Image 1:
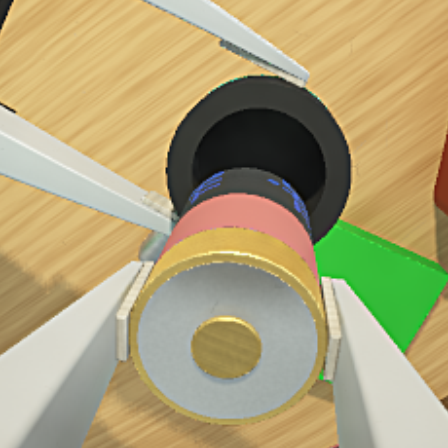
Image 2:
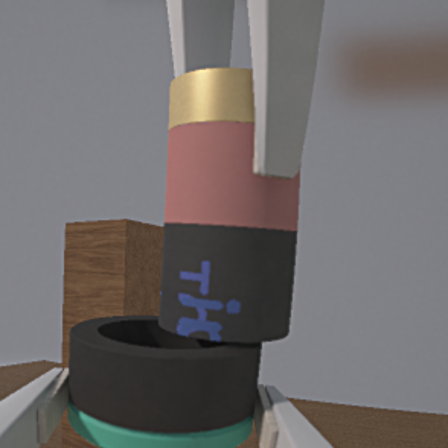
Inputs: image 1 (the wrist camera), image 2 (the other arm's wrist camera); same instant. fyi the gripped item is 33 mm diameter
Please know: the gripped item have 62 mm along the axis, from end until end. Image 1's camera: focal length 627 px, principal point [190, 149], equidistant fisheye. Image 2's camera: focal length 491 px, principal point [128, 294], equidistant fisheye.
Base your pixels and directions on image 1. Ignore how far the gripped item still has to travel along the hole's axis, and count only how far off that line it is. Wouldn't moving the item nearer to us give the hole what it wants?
Yes
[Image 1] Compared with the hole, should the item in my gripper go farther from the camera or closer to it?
It should go closer to the camera.
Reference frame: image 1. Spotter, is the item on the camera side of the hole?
No
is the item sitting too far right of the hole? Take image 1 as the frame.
no
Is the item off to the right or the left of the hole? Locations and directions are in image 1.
It's off to the left.
